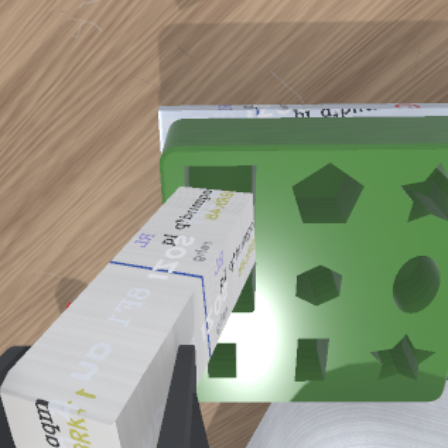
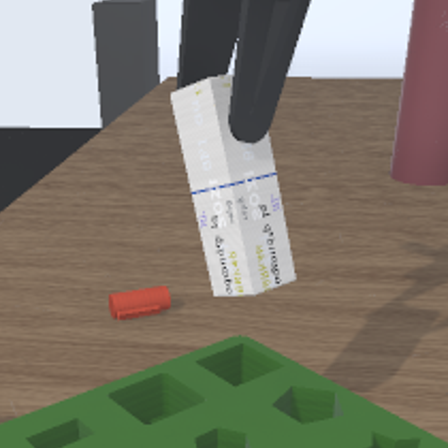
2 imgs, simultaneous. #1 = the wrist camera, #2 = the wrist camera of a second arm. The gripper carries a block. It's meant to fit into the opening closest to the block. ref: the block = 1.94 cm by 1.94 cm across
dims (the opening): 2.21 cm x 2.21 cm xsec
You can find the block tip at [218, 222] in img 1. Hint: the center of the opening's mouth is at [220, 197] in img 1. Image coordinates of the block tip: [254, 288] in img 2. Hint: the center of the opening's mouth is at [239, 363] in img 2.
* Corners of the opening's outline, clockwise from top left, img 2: [194, 361], [242, 342], [285, 366], [235, 387]
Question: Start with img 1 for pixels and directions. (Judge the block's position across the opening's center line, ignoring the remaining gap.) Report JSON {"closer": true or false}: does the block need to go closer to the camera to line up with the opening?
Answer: {"closer": false}
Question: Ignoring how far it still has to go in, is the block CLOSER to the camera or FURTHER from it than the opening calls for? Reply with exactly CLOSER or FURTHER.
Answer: CLOSER
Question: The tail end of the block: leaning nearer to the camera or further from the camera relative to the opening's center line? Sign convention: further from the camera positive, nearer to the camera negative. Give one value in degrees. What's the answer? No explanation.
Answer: 0
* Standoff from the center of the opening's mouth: 25.8 mm
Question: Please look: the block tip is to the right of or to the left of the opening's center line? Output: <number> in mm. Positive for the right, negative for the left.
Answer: -0.5
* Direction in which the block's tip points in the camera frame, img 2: [0.22, 0.94, 0.27]
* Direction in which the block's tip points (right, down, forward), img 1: [0.34, -0.39, 0.86]
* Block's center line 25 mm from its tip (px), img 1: [179, 281]
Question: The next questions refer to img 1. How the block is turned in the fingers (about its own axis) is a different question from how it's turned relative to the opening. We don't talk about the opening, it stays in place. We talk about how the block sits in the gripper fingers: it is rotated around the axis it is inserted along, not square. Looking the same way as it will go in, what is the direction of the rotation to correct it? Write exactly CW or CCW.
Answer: CW
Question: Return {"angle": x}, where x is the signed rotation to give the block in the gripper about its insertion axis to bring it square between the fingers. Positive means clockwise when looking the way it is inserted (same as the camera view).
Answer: {"angle": 4}
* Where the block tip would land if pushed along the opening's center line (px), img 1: [218, 178]
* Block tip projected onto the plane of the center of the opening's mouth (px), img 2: [253, 357]
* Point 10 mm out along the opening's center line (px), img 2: [239, 337]
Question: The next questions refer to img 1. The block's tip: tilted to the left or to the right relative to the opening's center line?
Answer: Right
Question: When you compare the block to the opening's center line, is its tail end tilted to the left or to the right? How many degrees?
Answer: 19° left
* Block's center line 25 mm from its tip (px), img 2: [239, 213]
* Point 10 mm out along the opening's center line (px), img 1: [220, 213]
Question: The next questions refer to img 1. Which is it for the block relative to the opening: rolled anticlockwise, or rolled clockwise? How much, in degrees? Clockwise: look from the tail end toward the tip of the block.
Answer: 4° anticlockwise
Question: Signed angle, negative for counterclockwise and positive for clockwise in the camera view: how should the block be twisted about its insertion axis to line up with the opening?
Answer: 4°
